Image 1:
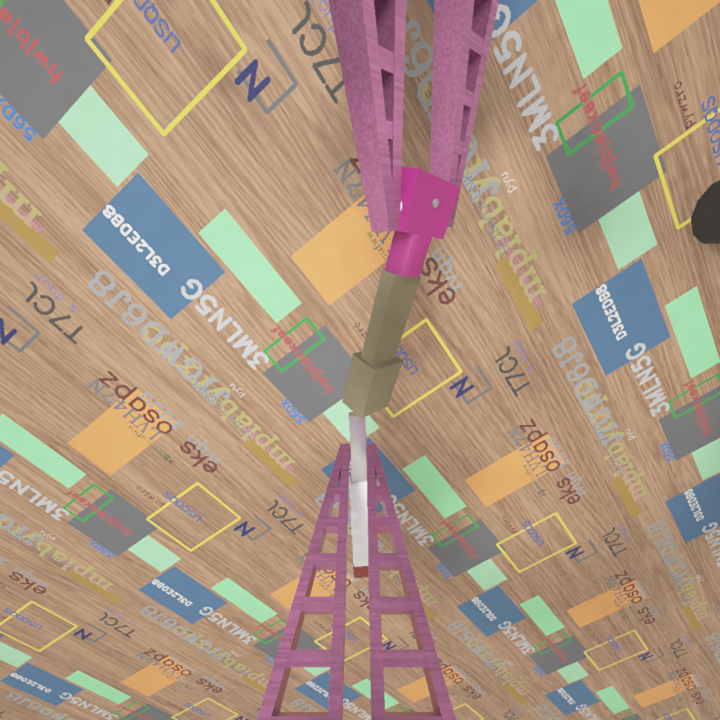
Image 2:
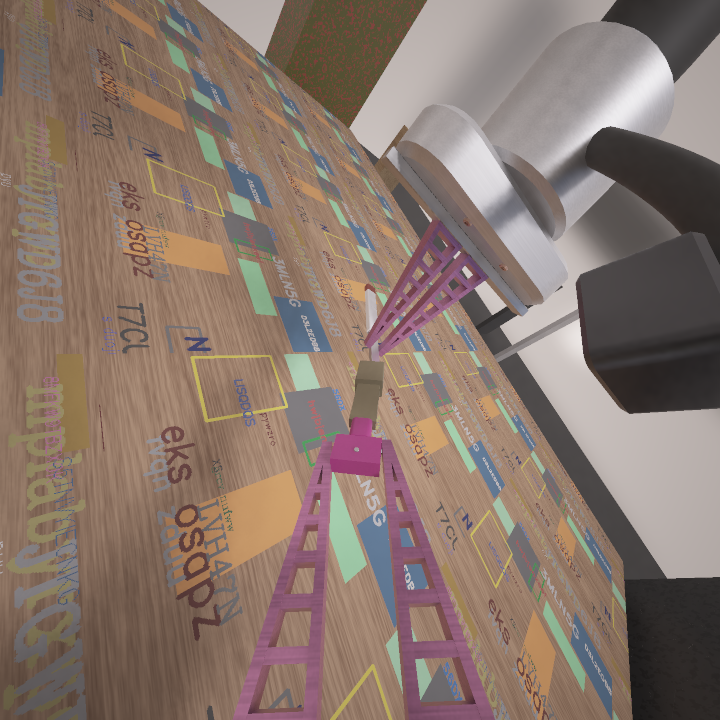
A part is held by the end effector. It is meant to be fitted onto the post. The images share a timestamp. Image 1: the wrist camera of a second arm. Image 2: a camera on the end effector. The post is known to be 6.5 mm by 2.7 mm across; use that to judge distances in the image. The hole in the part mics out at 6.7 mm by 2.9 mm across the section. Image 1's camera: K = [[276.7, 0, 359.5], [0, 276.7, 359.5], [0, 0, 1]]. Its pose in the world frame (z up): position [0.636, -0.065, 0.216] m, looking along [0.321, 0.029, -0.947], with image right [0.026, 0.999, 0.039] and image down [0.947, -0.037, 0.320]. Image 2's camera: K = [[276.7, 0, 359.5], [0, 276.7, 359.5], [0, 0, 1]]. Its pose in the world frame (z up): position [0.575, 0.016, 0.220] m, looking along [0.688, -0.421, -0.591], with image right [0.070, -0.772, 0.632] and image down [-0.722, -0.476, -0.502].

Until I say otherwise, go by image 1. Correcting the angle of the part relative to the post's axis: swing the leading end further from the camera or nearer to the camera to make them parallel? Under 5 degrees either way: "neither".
neither
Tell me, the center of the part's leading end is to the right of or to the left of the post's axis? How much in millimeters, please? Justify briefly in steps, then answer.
Leading end at (365, 404), post at (357, 413)
Gap along the axis ≈ 4.6 mm
Pushed straight on, it lands at (365, 414)
Its miss has a component of 8.2 px to the right
Scale that way ≈ 2.69 px/mm
Offset = 8.2 / 2.69 = 3.0 mm
=> Right, 3.0 mm
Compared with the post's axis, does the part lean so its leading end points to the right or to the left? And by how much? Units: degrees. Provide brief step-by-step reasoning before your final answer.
Leading end at (365, 404)
50 mm back along its center line: (404, 264)
If it were straight, that would be at (362, 258)
The difference has a component of 41.0 px to the right
At about 3.54 px/mm, that's 41.0 / 3.54 = 11.6 mm
Its tail end leans asin(11.6 / 50) = 13° that way, so its leading end points to the left
=> Left, 13 degrees
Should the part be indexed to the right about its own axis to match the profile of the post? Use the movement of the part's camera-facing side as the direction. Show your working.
Across its leading end, its midline runs from (355, 396) to (375, 412)
Matched to the post, that would run from (364, 395) to (366, 413)
So it's rolled about 38° to the right
=> No
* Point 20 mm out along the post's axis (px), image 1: (355, 365)
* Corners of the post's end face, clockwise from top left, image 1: (348, 412), (365, 411), (366, 415), (348, 416)
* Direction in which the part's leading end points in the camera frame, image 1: [-0.21, 0.85, 0.47]
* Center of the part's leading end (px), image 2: (372, 368)
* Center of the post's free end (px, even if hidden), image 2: (374, 366)
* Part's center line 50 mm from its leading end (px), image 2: (361, 428)
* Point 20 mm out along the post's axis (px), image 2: (376, 390)
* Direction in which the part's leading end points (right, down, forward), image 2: [0.13, -0.49, 0.86]
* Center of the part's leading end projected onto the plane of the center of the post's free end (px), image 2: (371, 363)
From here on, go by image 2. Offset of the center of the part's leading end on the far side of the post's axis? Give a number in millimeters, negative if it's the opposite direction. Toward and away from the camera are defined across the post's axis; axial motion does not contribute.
-2.6
